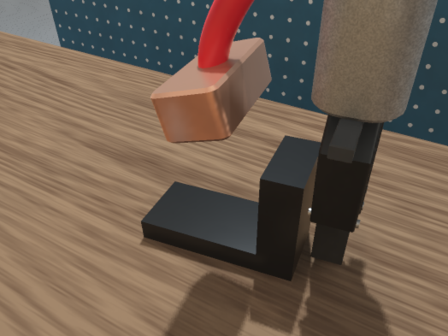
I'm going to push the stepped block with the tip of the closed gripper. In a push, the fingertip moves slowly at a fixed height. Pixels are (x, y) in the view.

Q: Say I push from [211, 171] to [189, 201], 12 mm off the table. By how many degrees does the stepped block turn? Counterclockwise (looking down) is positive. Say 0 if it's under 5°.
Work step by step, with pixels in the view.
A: In the view, it goes mostly down.
The center of mass is at [254, 214]. Projected to the push's height, it's at [253, 228].
The push's line passes left of the center of mass.
Pushing down, left of the center of mass, turns it counterclockwise.
Answer: 20
